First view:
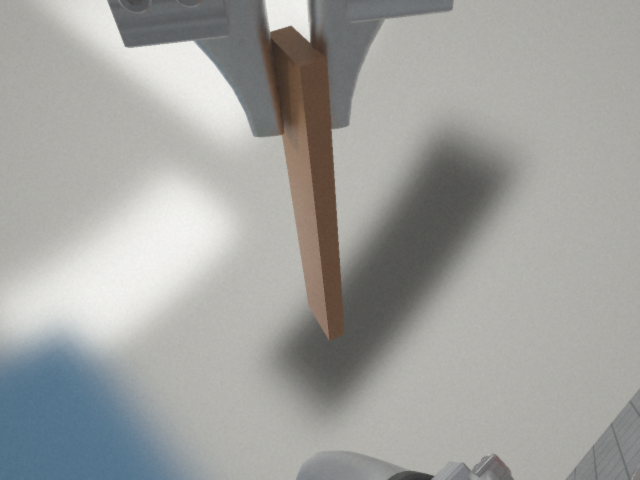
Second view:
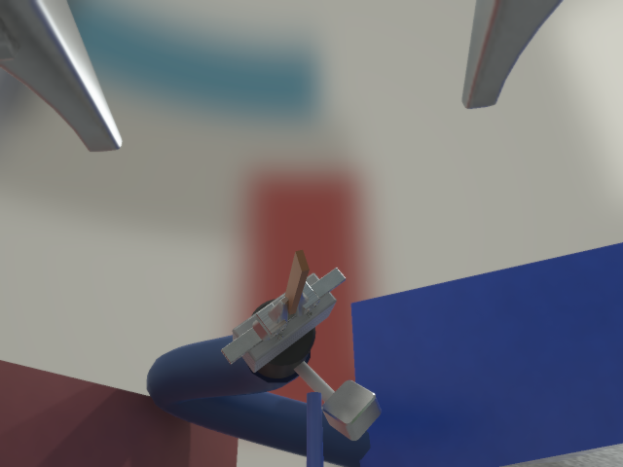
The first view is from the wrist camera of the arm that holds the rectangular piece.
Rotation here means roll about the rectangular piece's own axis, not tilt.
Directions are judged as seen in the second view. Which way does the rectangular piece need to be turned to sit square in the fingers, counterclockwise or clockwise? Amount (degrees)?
counterclockwise, 21°
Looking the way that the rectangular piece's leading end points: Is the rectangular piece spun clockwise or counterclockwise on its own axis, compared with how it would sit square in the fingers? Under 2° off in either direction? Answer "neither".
counterclockwise
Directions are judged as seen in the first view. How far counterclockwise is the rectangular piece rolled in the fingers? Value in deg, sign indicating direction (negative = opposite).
21
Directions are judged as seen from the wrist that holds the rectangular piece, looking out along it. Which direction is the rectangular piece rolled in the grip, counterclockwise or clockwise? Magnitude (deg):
counterclockwise, 21°
